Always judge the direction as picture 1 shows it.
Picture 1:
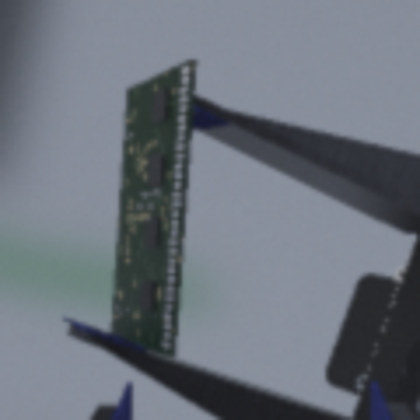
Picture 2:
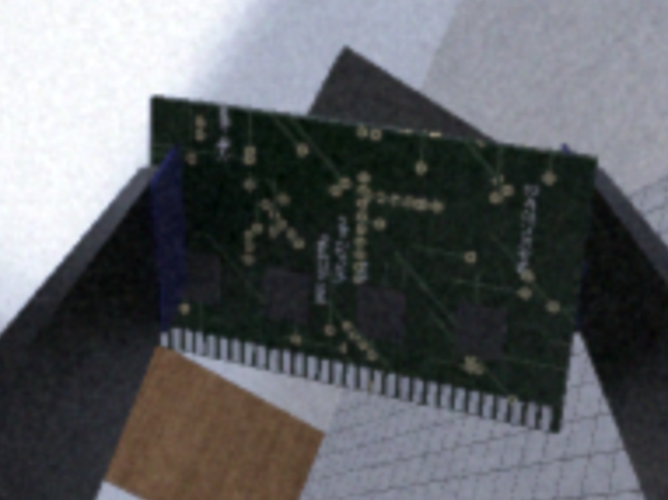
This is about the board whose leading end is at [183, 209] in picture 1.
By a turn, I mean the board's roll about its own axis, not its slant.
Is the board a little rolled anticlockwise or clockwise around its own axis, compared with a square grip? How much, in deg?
anticlockwise, 16°
